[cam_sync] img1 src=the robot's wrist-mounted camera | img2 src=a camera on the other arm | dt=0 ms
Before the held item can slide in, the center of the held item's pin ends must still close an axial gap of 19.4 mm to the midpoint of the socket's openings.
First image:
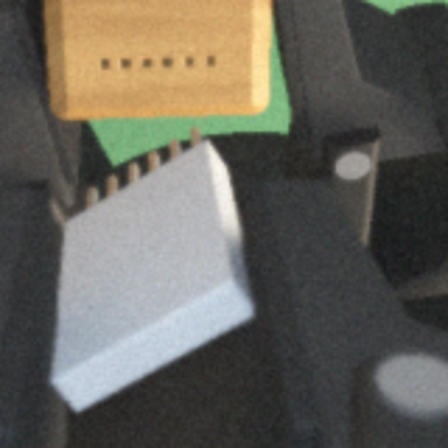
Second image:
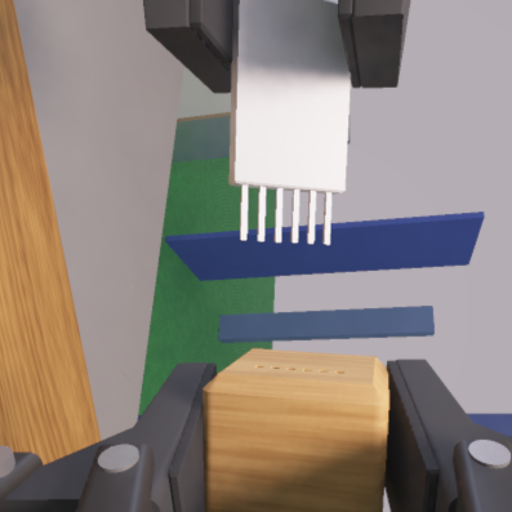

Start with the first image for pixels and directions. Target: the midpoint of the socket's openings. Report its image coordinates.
(157, 62)
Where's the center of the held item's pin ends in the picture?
(143, 160)
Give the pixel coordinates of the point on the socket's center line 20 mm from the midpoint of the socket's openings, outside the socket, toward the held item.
(161, 132)
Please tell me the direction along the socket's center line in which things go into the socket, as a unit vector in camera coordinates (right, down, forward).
[0.00, -0.36, 0.93]
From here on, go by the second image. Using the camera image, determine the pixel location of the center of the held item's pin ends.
(285, 242)
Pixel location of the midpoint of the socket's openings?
(299, 369)
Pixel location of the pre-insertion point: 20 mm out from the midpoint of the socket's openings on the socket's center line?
(303, 239)
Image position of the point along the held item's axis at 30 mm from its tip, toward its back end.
(294, 20)
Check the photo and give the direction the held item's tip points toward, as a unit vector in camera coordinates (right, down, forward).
[-0.04, 0.99, 0.12]
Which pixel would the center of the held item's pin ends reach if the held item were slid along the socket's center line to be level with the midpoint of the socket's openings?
(282, 373)
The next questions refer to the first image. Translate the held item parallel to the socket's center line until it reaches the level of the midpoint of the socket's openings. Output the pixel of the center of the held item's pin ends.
(141, 89)
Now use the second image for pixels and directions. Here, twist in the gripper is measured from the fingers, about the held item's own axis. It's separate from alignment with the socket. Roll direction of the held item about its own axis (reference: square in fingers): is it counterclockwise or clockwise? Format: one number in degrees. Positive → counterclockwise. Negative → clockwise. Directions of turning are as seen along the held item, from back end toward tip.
31.2
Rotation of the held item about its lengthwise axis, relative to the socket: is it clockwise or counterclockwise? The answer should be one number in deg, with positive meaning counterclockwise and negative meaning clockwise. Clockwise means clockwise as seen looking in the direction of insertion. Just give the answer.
31.2
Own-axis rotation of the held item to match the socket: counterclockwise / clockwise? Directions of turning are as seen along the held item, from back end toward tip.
clockwise
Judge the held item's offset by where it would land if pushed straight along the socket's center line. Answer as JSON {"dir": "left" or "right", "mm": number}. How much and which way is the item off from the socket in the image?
{"dir": "left", "mm": 2.5}
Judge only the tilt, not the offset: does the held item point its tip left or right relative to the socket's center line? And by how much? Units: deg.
left, 0.8 deg
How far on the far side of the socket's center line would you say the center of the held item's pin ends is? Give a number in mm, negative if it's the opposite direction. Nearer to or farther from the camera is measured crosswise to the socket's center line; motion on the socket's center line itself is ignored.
-3.1
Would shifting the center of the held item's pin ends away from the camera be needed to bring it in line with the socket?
yes
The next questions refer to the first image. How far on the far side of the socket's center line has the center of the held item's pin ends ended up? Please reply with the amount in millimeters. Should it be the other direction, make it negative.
3.4
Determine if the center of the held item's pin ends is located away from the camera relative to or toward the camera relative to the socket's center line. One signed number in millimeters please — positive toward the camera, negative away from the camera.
-3.4
